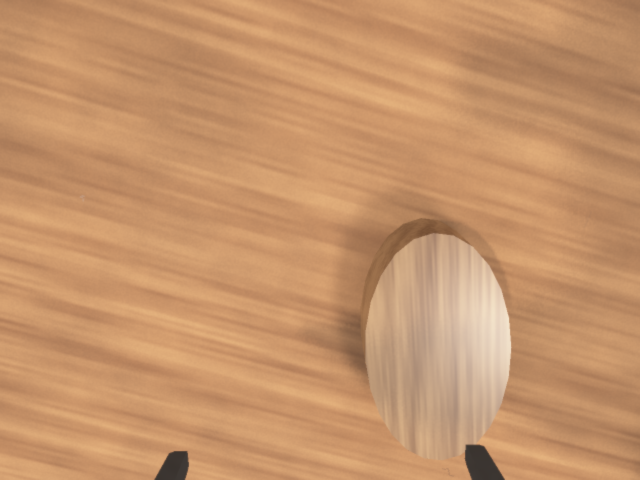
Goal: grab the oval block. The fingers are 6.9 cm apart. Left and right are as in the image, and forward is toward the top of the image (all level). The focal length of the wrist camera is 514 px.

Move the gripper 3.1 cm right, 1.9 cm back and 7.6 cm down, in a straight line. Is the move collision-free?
No.
